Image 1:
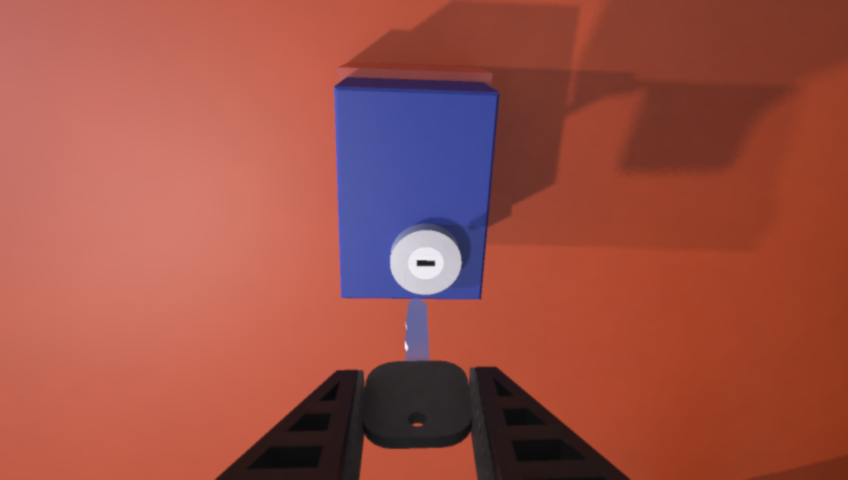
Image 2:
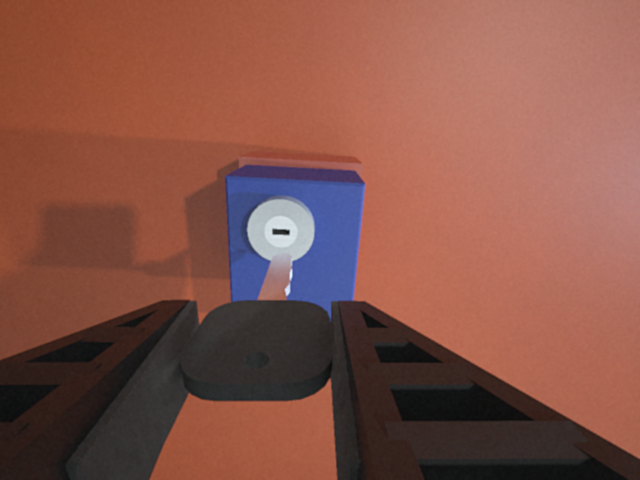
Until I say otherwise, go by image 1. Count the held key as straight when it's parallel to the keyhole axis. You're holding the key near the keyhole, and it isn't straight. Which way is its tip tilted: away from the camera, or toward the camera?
toward
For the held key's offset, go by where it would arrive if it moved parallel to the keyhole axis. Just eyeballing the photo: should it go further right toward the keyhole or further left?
It should go further right.
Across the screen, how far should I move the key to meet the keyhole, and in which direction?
4.1 mm to the right
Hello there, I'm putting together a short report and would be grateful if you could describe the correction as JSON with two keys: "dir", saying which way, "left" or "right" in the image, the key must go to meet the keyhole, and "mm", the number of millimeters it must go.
{"dir": "right", "mm": 4.1}
